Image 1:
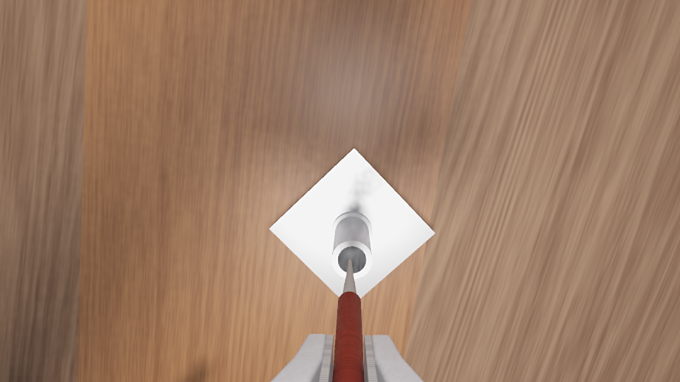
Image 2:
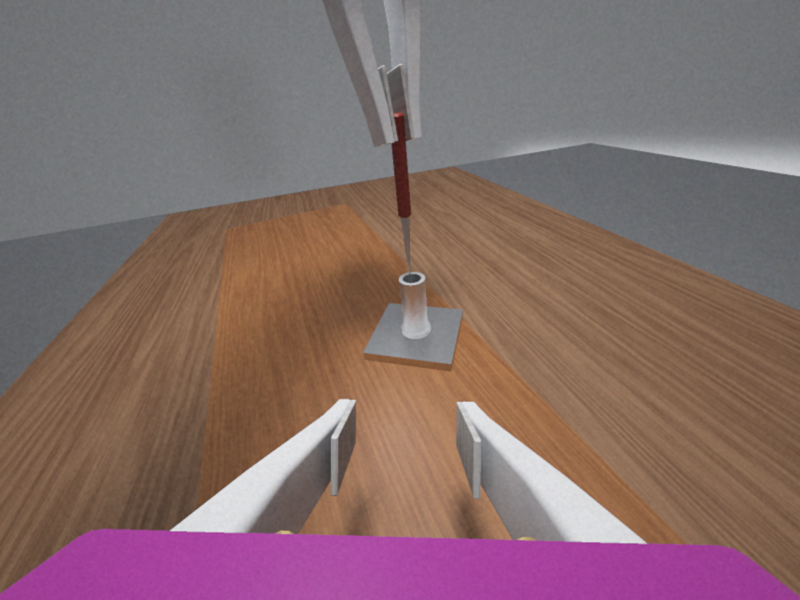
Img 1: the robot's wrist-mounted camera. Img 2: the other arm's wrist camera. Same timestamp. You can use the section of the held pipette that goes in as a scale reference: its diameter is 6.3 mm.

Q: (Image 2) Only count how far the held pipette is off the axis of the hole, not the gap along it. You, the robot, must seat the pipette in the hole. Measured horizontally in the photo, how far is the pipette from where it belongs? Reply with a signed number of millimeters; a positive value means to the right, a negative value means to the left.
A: -1.3 mm
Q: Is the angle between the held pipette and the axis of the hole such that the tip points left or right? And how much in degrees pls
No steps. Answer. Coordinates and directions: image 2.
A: 0.1° right
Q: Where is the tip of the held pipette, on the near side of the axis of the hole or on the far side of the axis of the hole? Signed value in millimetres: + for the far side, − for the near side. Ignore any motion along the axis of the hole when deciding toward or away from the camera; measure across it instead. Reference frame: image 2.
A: 0.4
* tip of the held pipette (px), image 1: (350, 260)
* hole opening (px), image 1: (352, 260)
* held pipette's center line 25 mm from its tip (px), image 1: (349, 282)
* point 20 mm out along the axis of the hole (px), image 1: (352, 276)
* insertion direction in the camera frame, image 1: [0.02, -0.21, 0.98]
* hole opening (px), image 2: (411, 278)
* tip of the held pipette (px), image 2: (409, 273)
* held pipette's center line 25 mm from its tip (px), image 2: (407, 241)
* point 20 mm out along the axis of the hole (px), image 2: (409, 253)
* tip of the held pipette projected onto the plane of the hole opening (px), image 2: (410, 278)
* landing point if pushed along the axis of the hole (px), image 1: (350, 258)
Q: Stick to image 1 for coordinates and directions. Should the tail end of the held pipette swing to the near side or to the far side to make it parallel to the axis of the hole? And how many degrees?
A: 0.0°
